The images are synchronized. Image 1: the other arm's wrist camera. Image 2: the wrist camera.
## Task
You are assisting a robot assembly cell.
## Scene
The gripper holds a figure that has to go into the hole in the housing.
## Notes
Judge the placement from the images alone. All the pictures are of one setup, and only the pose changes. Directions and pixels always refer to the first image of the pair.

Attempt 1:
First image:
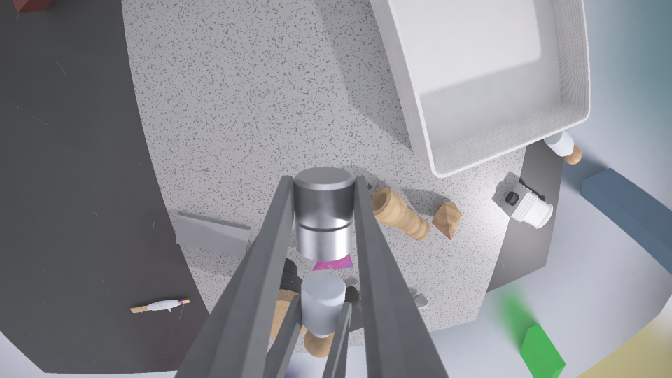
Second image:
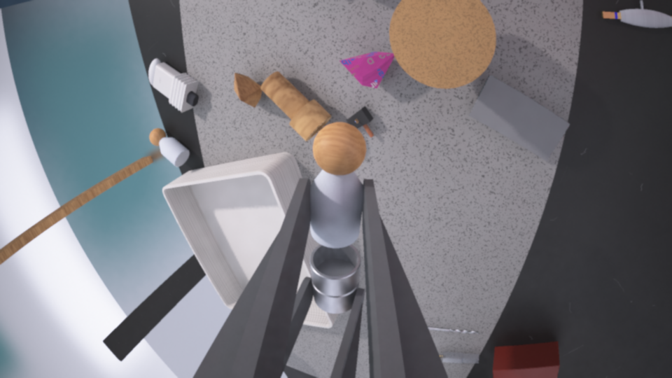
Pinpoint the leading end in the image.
(323, 285)
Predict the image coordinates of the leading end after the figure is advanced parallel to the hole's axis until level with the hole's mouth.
(323, 248)
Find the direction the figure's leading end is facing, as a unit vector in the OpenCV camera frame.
[0.06, -0.93, -0.37]
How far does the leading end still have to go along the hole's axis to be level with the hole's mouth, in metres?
0.0217 m

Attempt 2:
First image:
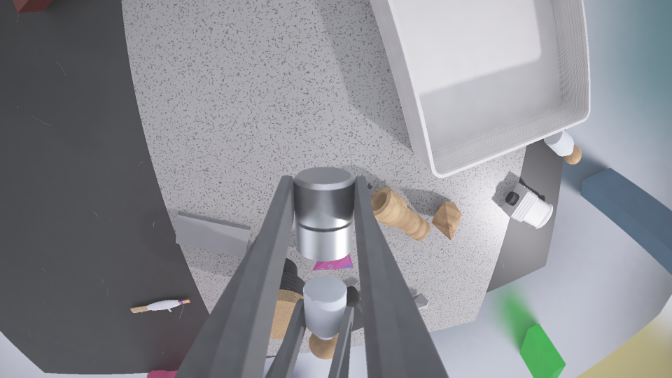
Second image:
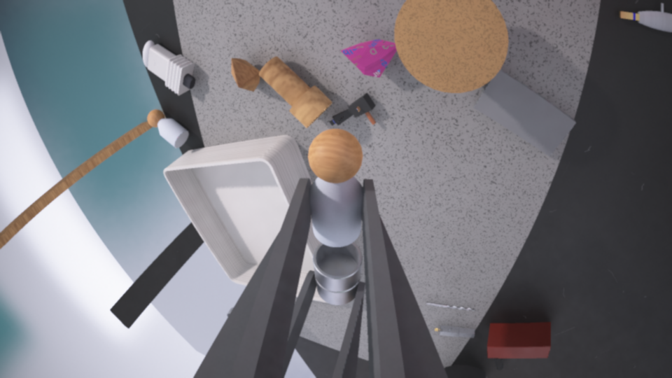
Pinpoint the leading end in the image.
(324, 288)
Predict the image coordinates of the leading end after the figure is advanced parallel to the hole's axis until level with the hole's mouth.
(324, 246)
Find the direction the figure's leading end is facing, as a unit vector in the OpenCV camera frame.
[0.01, -0.93, -0.36]
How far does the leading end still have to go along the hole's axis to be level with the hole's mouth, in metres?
0.0250 m

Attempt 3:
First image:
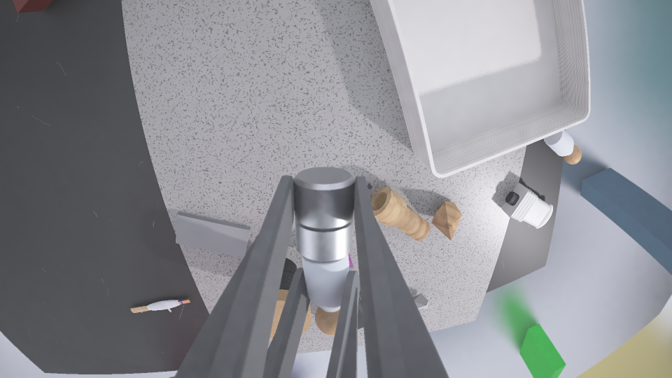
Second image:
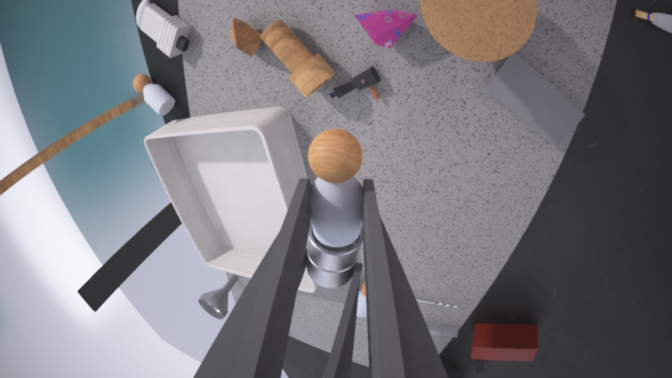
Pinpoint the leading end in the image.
(324, 251)
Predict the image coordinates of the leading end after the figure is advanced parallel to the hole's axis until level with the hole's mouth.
(324, 246)
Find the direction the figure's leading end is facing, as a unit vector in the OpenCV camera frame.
[-0.09, -0.94, -0.34]
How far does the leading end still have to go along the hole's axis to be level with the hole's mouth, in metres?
0.0027 m
